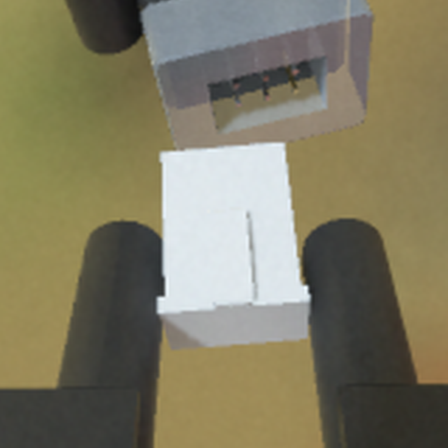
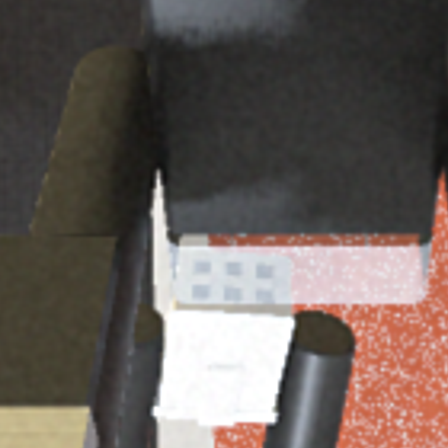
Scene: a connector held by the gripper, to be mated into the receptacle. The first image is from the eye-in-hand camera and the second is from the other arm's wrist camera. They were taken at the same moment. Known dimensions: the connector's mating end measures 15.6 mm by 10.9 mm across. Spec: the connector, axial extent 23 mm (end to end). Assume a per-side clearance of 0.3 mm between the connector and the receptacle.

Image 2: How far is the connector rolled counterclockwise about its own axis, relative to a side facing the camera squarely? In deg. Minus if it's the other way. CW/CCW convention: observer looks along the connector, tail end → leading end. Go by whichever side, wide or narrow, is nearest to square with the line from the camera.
-7
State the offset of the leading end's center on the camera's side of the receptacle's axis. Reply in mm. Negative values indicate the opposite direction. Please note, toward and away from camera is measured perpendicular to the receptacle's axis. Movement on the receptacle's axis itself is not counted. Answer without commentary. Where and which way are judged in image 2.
-0.4
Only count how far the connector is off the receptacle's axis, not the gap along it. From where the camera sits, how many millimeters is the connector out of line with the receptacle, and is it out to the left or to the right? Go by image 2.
8.5 mm, to the left
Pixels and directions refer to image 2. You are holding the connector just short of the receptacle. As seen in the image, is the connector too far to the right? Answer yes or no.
No
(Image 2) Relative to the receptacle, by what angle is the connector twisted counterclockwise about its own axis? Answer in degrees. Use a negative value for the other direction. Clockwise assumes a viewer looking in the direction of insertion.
-3
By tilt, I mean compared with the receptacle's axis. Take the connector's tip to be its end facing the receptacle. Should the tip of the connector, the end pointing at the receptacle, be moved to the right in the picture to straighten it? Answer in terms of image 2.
No
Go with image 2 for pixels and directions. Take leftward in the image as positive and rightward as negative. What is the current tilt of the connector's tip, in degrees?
-9°
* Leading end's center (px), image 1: [225, 169]
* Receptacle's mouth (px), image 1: [269, 97]
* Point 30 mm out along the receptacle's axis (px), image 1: [328, 285]
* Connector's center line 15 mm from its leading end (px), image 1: [232, 270]
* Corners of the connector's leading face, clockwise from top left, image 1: [161, 151], [283, 140], [283, 186], [171, 196]
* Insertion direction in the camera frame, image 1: [-0.21, -0.84, 0.50]
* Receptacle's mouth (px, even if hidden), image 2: [298, 227]
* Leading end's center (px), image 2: [233, 281]
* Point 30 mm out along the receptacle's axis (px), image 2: [297, 373]
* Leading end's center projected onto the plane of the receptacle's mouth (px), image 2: [230, 227]
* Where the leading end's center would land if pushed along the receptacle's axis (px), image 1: [209, 111]
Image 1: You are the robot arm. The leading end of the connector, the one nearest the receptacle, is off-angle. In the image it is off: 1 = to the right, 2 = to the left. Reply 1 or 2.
1
